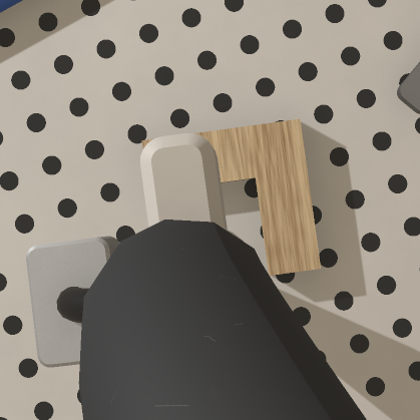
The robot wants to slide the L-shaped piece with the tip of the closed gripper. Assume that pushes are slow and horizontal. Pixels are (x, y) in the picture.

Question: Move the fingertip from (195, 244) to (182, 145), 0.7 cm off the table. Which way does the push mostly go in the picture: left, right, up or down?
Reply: up

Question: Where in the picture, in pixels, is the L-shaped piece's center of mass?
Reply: (248, 181)

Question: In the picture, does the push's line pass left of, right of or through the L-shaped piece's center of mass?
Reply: Left of it

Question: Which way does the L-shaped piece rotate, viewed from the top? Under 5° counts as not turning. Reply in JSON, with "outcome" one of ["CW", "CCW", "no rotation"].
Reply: {"outcome": "CW"}
